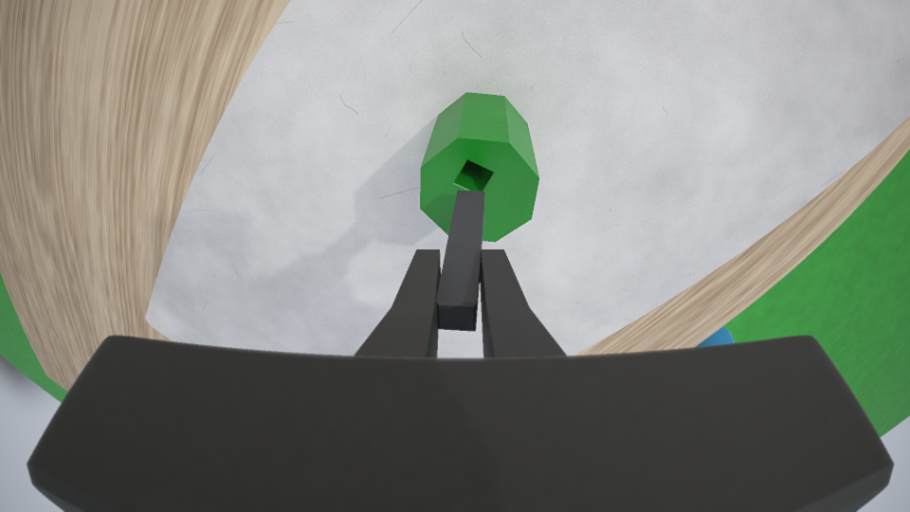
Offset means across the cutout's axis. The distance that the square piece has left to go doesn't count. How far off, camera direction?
5 mm too far from the camera.

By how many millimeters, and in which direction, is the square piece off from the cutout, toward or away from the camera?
5 mm away from the camera

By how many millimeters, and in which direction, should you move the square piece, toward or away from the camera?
5 mm toward the camera

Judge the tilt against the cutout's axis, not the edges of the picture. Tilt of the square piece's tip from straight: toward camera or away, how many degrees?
Away, 3°

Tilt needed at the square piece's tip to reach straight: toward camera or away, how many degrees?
Toward, 3°

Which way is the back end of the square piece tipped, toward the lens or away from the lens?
Toward the lens

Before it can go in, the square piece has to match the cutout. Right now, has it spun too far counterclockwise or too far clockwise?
counterclockwise
